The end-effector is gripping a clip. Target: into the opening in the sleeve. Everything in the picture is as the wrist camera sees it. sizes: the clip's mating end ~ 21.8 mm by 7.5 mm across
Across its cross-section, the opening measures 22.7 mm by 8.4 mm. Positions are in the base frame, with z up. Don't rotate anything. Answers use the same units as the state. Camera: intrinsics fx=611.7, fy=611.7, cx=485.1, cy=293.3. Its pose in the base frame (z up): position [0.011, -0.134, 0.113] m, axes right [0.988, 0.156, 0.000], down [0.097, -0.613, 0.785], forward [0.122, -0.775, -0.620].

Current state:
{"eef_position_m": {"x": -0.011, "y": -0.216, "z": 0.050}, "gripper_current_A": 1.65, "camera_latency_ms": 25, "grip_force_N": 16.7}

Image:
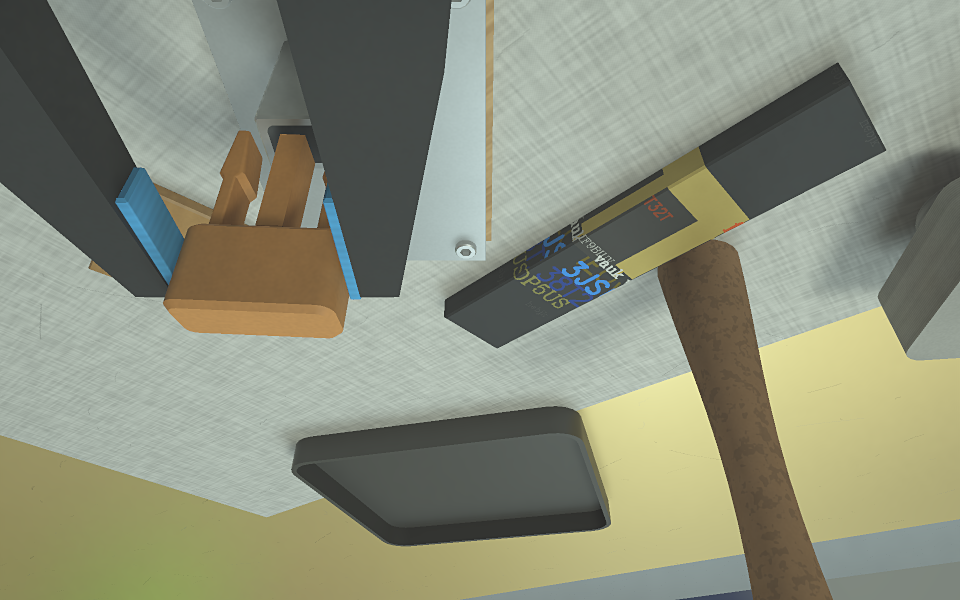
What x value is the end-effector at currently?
-0.011
